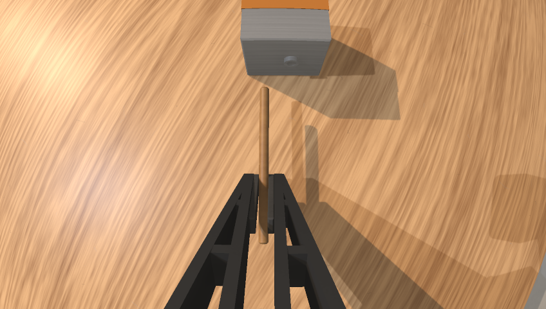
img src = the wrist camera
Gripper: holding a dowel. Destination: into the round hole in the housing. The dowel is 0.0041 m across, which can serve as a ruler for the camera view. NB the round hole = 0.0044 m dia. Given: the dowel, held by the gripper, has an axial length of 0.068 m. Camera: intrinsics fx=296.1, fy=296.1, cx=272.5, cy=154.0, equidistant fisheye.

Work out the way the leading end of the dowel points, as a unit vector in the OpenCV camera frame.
[0.00, -0.99, 0.16]
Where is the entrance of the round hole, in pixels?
(291,63)
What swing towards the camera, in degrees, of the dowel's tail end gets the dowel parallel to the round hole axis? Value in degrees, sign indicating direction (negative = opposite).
-0.1
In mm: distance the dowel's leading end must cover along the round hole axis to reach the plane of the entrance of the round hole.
12.8 mm
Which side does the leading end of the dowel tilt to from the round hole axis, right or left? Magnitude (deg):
Right, 0.2°
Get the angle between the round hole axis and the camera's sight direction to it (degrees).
63.2°
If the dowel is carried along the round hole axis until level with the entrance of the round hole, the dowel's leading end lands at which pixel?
(264,62)
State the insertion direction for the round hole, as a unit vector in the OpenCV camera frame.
[0.00, -0.99, 0.16]
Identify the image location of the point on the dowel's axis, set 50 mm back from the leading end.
(263,200)
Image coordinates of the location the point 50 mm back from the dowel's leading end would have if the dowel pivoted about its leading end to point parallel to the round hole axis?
(264,200)
